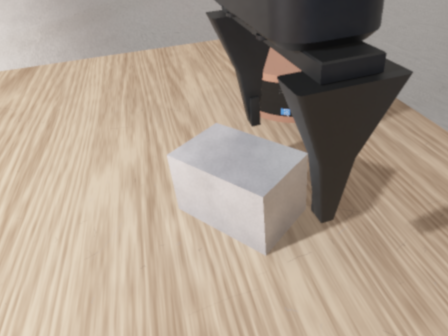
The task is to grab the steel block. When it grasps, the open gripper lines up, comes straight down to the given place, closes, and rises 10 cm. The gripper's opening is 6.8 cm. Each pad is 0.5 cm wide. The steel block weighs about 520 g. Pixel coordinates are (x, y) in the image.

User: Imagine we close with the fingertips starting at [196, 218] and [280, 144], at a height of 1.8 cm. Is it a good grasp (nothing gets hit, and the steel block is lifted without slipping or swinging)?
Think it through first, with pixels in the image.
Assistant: Way in: clear.
The fingers overlap it by 1.6 cm from their tips.
Width at the pads: 3.5 cm
Once gripped, the pads press on it head-on.
Weight: about 520 g
Center of mass: [238, 182], 0.1 cm horizontally from the middle of where it's gripped
The pads can hold that.
Answer: Yes
